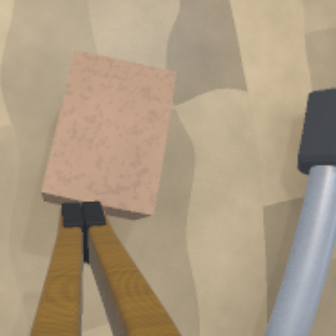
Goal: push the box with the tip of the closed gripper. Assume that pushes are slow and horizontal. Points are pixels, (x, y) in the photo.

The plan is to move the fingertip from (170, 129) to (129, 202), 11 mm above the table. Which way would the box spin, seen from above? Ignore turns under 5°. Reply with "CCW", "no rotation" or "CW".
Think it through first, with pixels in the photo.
In the photo, it goes mostly down.
The center of mass is at (107, 141). Projected to the push's height, it's at (104, 146).
The push's line passes right of the center of mass.
Pushing down, right of the center of mass, turns it clockwise.
Answer: CW
